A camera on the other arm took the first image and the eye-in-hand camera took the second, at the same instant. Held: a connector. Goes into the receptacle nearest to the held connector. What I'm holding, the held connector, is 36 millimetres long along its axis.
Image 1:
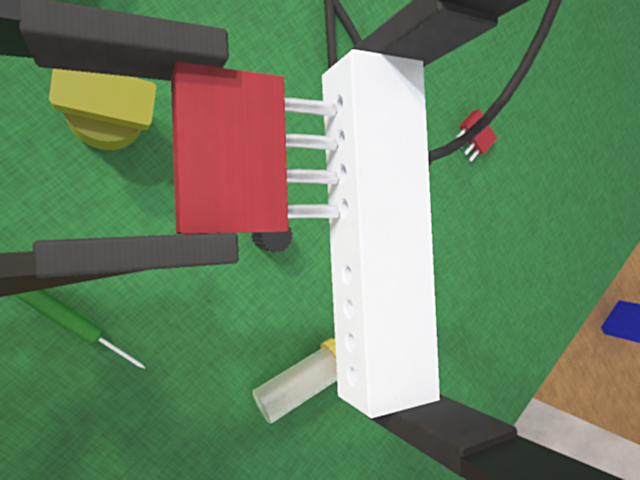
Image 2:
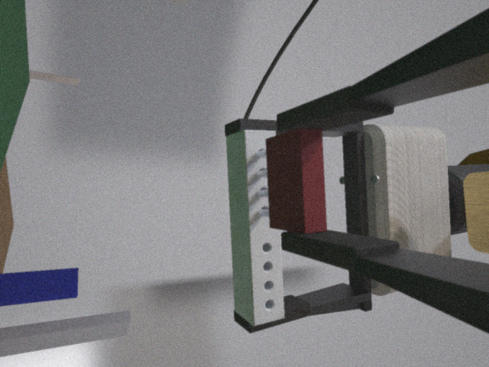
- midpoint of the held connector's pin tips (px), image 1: (334, 160)
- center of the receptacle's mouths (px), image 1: (340, 156)
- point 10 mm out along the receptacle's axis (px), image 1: (301, 155)
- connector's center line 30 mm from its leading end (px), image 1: (205, 153)
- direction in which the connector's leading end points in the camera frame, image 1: [0.91, -0.03, 0.42]
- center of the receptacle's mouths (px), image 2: (263, 182)
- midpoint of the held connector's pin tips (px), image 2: (260, 184)
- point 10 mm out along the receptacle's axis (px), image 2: (276, 182)
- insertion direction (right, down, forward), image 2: [-0.44, 0.02, 0.90]
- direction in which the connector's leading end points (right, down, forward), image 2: [-0.42, 0.03, 0.91]
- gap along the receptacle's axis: 0.6 mm
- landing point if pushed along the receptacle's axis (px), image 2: (259, 184)
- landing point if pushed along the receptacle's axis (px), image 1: (337, 160)

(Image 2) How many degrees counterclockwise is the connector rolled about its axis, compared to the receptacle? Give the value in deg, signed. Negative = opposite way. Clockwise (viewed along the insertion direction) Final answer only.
-1

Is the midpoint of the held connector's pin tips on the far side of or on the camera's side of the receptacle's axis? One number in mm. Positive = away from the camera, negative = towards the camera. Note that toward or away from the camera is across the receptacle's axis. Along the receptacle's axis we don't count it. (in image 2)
-1.9

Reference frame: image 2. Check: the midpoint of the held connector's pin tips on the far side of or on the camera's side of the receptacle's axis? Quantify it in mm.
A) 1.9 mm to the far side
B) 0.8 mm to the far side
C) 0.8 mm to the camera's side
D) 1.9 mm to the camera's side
D
